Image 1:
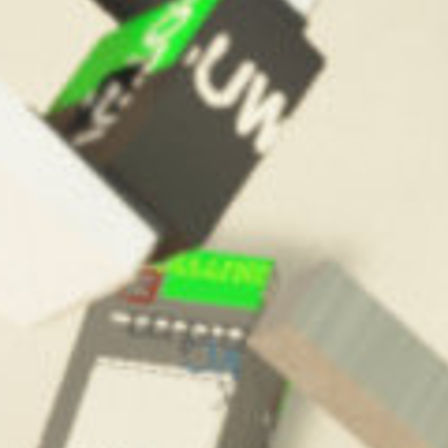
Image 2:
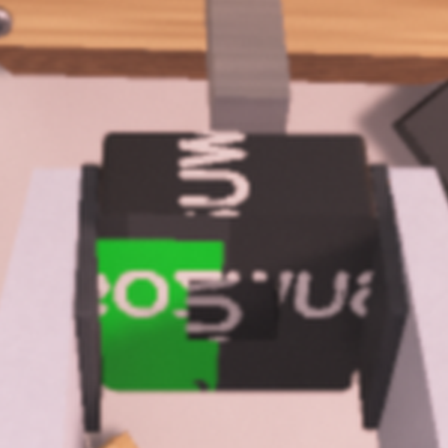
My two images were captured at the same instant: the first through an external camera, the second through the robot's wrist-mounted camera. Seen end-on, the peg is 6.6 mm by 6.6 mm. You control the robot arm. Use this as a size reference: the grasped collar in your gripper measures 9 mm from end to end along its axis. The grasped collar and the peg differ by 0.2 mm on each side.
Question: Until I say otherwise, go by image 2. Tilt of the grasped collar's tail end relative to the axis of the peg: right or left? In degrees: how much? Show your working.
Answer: Leading end at [230, 225]
10 mm back along its center line: [233, 317]
If it were straight, that would be at [234, 326]
The difference has a component of 0.7 px left
At about 13.21 px/mm, that's 0.7 / 13.21 = 0.1 mm
Its tail end leans asin(0.1 / 10) = 1° that way, so its leading end points right
=> Left, 1°

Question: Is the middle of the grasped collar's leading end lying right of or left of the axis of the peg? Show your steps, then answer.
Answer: Leading end at [230, 225], peg at [249, 123]
Gap along the axis ≈ 11.4 mm
Pushed straight on, it lands at [225, 123]
Its miss has a component of 24.5 px left
Scale that way ≈ 11.54 px/mm
Offset = 24.5 / 11.54 = 2.1 mm
=> Left

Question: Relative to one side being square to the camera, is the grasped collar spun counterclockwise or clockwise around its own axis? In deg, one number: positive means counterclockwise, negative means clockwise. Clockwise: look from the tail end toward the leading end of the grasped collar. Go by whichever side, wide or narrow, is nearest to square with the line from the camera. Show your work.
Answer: Across its leading end, its midline runs from [105, 223] to [354, 225]
Square to the camera, that would run from [105, 229] to [354, 219]
So it's rolled about 4° clockwise
=> -4

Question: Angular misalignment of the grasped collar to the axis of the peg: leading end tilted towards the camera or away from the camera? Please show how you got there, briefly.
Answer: If it were straight, the grasped collar would be seen about 51° from end-on
It's seen about 44° from end-on
Its tail end leans 51 - 44 = 7° towards the camera, so its leading end points away from the camera
=> Away

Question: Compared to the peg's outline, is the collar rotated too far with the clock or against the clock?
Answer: against

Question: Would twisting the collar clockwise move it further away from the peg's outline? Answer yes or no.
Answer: No
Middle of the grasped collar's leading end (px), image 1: [191, 180]
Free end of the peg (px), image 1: [288, 299]
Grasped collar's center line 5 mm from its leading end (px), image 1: [146, 134]
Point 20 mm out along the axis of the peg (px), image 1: [93, 125]
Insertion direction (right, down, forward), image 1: [0.72, 0.67, 0.18]
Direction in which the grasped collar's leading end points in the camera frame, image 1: [0.65, 0.71, 0.25]
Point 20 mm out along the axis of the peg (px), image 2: [261, 310]
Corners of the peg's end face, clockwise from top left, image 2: [214, 95], [291, 97], [283, 149], [209, 148]
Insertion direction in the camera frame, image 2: [0.00, -0.70, 0.71]
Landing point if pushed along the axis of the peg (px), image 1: [301, 279]
